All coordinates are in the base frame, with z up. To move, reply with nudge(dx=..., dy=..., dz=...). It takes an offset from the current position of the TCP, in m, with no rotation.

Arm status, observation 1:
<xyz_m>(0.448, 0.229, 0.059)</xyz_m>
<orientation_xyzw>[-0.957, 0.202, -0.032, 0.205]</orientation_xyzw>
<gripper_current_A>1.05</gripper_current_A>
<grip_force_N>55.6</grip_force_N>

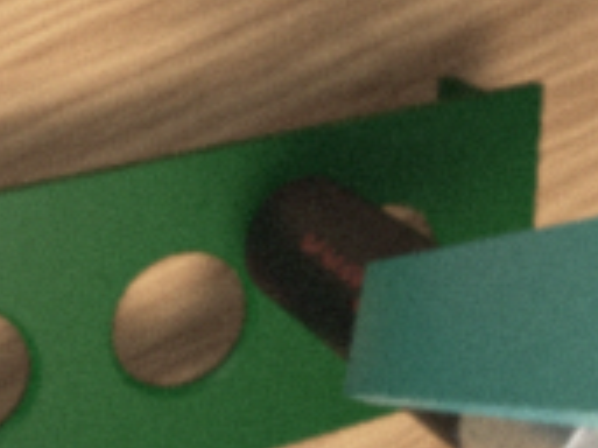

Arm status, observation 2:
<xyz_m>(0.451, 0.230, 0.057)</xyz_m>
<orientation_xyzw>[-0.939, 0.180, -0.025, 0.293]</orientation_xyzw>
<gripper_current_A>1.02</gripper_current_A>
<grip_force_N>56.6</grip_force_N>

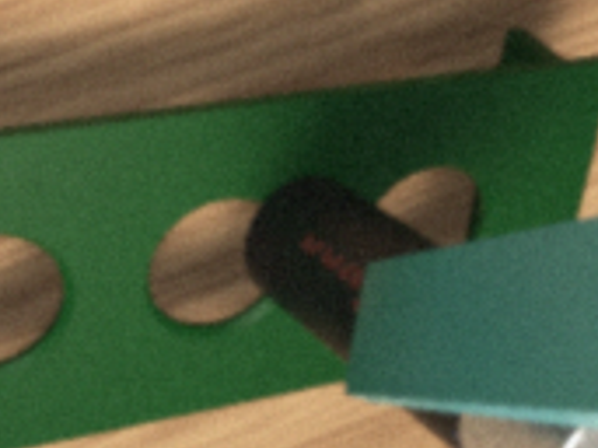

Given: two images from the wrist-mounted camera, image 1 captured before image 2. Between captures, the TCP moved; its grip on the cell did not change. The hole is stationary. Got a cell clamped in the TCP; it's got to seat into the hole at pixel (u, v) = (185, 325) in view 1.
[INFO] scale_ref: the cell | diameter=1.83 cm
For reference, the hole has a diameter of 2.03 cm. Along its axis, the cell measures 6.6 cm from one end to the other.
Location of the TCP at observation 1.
(0.448, 0.229, 0.059)
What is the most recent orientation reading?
[-0.939, 0.180, -0.025, 0.293]
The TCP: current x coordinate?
0.451 m
